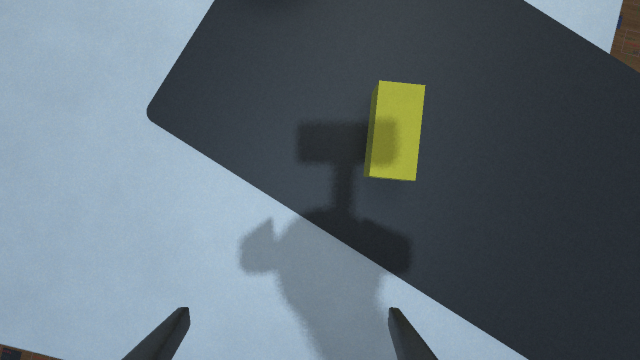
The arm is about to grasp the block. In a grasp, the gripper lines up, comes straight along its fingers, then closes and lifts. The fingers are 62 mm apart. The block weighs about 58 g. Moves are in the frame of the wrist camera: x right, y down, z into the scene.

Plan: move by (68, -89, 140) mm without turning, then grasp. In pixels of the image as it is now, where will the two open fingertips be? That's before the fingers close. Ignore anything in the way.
(356, 117) and (441, 117)

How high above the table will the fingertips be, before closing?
11 mm

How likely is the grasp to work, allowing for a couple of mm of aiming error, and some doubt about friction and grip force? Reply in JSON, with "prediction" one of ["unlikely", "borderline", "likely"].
{"prediction": "likely"}

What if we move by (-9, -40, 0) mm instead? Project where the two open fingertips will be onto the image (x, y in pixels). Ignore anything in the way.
(160, 187) and (358, 187)

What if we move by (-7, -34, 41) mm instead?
(210, 199) and (352, 199)

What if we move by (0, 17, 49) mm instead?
(231, 308) and (366, 308)
